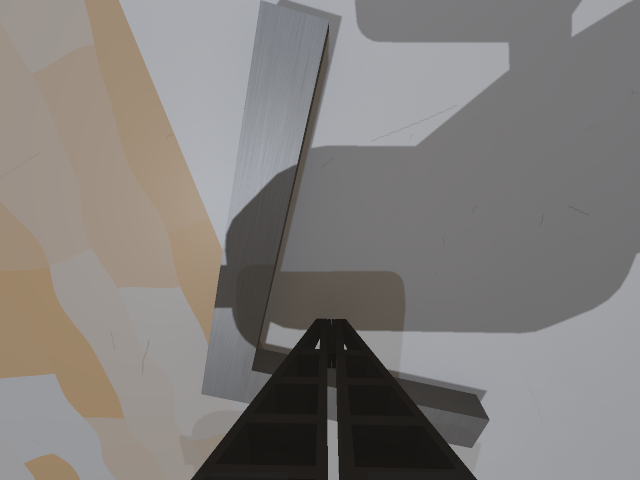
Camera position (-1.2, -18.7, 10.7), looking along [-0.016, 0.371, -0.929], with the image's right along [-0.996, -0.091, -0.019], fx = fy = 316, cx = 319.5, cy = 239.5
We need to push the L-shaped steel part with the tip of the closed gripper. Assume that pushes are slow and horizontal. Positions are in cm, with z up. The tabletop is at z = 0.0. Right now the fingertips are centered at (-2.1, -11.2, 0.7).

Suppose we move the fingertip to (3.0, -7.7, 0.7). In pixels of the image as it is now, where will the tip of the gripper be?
(202, 385)

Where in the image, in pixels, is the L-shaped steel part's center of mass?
(307, 317)

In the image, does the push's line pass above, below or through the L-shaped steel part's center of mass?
Below it

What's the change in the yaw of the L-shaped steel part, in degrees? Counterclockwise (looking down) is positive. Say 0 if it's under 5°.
-7
